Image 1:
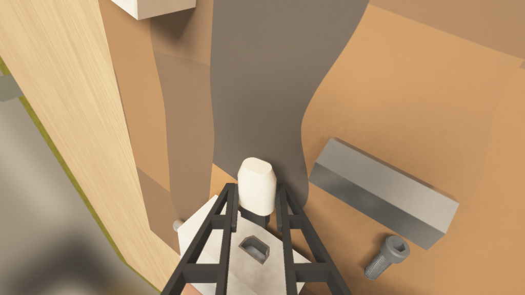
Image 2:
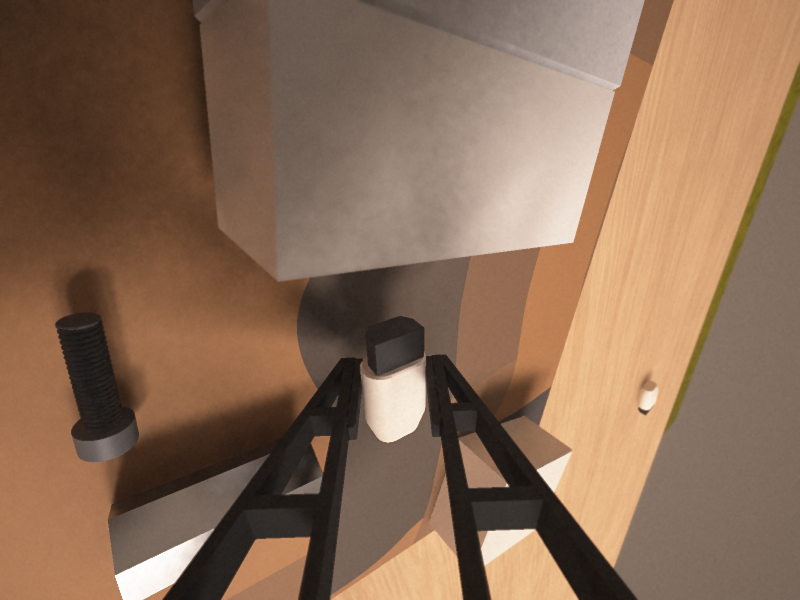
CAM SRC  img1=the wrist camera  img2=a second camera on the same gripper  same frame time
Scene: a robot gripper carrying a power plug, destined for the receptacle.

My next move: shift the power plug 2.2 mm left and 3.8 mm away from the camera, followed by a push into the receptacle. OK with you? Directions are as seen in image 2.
No. That move goes the wrong way. Tilt the power plug's back end 7° left and 6° toward the camera, pivoting on its tip. Roll it 5° clockwise, as seen from its back end. Move the power plug 2.2 mm left and 3.8 mm toward the camera. Then guide it straight in.
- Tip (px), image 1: (256, 217)
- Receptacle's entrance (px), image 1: (255, 248)
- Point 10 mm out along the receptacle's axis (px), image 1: (258, 238)
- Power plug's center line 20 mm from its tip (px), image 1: (256, 186)
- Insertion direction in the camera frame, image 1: [-0.14, 0.73, 0.67]
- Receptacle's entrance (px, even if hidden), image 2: (389, 233)
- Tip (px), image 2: (391, 327)
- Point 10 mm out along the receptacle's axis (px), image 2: (385, 282)
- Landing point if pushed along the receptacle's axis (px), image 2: (401, 230)
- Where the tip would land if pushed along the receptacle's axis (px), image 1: (251, 240)

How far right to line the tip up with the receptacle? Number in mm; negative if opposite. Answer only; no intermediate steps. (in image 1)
+3.1

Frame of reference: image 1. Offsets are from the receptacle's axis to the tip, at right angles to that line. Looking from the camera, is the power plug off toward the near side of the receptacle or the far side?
Far side

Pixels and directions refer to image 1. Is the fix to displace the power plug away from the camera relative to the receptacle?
No
